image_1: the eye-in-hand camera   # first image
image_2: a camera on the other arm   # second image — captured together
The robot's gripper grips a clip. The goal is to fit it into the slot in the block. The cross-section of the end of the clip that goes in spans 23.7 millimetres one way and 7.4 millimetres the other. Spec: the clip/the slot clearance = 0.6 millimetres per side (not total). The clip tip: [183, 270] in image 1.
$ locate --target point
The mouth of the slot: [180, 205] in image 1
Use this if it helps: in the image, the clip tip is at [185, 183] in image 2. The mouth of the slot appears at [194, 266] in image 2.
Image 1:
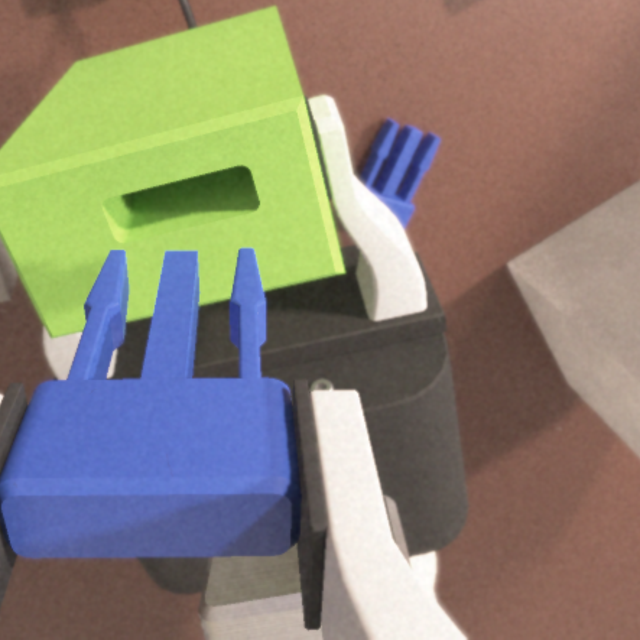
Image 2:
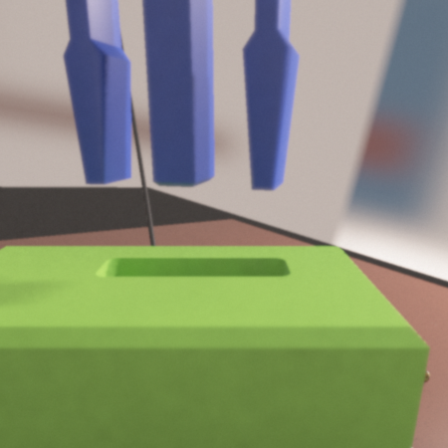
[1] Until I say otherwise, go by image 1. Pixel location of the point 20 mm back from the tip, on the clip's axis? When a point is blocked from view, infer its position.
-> [171, 358]

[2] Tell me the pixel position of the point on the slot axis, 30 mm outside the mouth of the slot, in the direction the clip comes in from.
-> [161, 317]

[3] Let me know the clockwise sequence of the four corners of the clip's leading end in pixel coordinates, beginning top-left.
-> [109, 249], [254, 247], [254, 290], [114, 291]

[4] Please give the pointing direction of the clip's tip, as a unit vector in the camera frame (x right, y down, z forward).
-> [0.01, -0.45, 0.89]

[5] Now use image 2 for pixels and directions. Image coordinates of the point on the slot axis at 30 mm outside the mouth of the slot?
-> [187, 3]

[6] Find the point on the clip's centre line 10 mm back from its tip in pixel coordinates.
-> [182, 85]

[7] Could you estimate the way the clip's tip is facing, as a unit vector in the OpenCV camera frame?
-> [0.00, 0.93, 0.36]

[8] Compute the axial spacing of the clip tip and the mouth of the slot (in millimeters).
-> 11.5

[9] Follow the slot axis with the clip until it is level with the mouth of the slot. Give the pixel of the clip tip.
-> [188, 279]

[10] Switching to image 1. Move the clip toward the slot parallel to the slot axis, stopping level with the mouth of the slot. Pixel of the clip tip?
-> [188, 232]

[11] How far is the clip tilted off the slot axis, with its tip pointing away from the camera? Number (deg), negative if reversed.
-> 0

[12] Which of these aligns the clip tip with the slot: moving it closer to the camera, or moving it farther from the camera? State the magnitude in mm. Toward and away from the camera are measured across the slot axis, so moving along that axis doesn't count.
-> 4.8 mm closer

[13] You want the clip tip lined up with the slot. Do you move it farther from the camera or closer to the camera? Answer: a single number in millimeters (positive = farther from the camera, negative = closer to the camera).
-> -4.8

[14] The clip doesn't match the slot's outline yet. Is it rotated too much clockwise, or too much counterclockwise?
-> It's rotated too much clockwise.

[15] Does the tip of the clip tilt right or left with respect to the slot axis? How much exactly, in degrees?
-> 0°

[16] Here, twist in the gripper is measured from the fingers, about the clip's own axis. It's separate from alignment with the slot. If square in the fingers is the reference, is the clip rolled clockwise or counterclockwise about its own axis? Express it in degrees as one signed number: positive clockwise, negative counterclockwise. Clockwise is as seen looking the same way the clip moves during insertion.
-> 0
